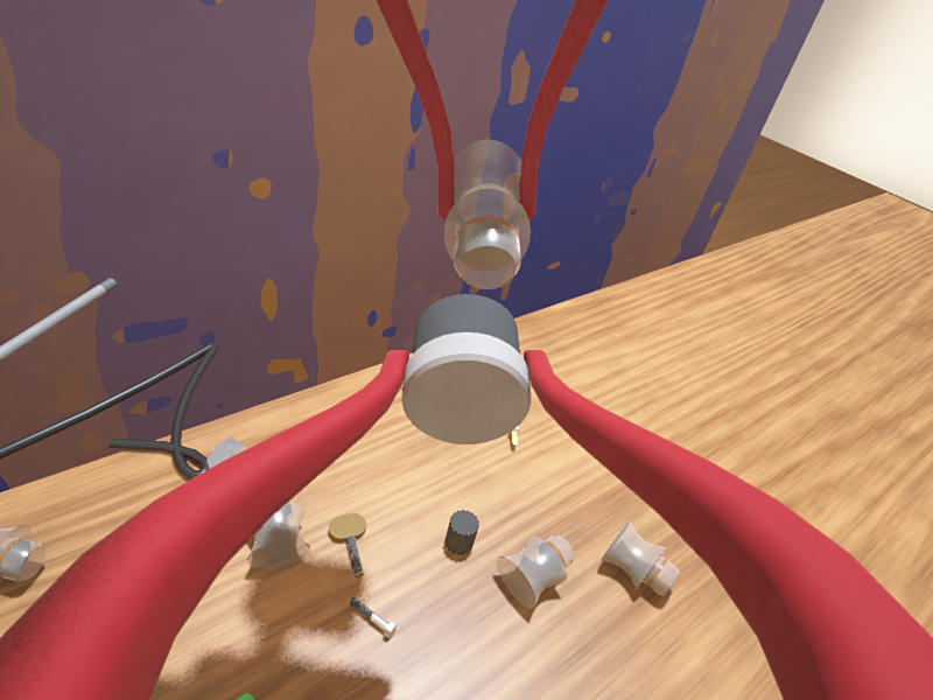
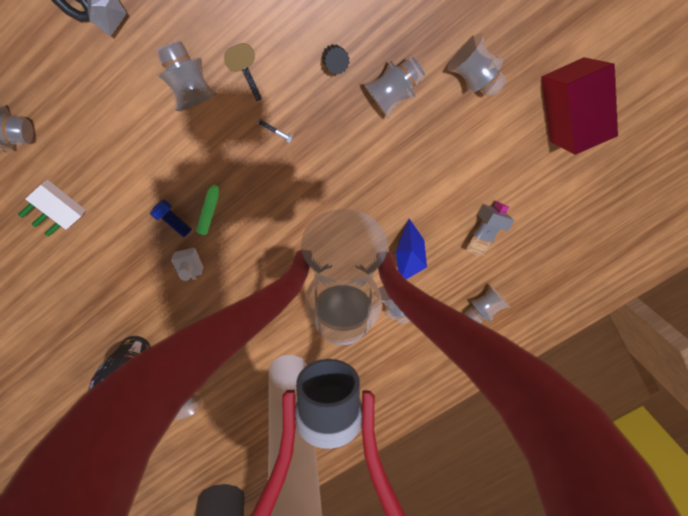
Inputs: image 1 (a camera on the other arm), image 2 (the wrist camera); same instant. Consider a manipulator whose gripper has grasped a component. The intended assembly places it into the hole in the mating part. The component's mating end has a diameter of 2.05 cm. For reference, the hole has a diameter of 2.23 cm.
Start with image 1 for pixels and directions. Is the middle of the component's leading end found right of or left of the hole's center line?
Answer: right
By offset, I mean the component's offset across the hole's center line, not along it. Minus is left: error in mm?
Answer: 6 mm
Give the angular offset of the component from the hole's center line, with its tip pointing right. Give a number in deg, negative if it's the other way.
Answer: -1.4
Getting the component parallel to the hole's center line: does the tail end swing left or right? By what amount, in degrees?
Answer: left, 1.4 degrees
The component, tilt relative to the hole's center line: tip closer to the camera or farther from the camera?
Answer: farther
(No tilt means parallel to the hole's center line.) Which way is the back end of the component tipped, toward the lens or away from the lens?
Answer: Toward the lens
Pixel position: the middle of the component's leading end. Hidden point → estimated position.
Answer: (487,268)
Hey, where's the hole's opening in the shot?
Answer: (466,335)
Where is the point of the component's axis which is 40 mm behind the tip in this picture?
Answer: (486,190)
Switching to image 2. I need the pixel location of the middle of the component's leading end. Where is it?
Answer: (342,326)
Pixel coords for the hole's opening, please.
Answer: (328,381)
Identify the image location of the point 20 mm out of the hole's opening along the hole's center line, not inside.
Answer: (326,346)
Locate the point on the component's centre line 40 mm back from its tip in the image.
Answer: (344,246)
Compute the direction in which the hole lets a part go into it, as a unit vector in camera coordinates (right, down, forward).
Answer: [0.00, 0.84, 0.54]
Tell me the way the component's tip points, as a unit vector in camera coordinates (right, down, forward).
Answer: [-0.02, 0.75, 0.66]
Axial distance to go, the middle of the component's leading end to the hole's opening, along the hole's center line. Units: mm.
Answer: 31 mm
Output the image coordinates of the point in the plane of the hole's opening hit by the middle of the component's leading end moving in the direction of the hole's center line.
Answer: (342,382)
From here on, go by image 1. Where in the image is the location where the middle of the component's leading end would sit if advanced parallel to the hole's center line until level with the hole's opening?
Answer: (490,333)
